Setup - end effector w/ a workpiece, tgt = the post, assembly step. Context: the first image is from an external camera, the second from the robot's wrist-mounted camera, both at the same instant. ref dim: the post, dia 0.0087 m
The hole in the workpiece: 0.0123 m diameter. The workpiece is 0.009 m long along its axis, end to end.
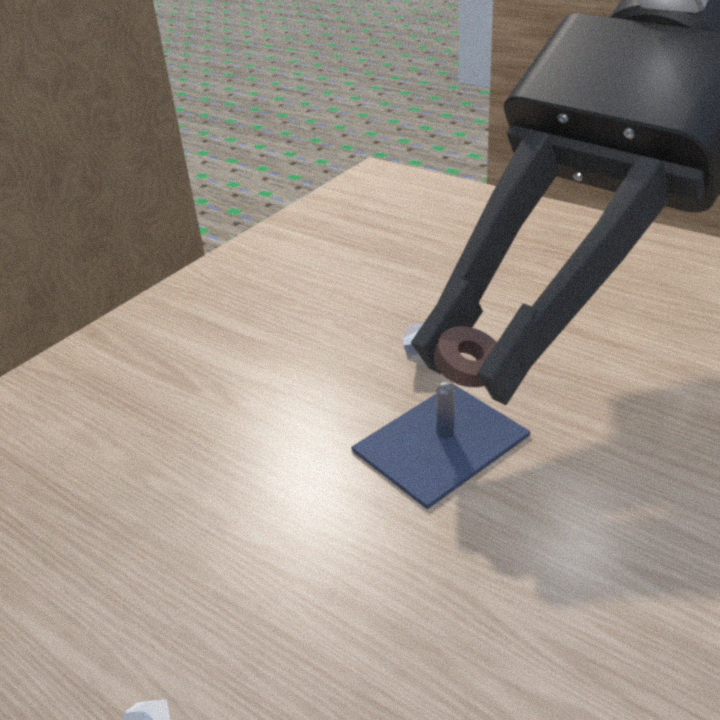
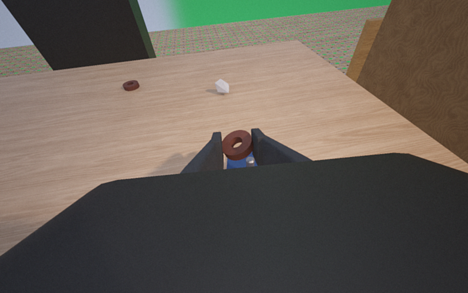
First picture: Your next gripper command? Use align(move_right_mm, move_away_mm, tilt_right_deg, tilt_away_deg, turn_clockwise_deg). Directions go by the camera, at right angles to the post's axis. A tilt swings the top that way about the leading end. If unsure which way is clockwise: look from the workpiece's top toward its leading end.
align(-9.2, 6.2, -15, 9, 0)
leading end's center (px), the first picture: (465, 363)
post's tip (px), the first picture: (445, 386)
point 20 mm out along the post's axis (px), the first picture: (445, 352)
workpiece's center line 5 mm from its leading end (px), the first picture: (468, 355)
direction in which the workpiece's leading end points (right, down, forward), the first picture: [-0.19, 0.67, 0.72]
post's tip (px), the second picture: (250, 159)
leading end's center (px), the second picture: (239, 147)
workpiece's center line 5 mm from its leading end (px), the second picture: (237, 144)
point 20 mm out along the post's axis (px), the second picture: (250, 145)
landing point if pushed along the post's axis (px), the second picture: (239, 160)
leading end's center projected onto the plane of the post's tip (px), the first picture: (464, 395)
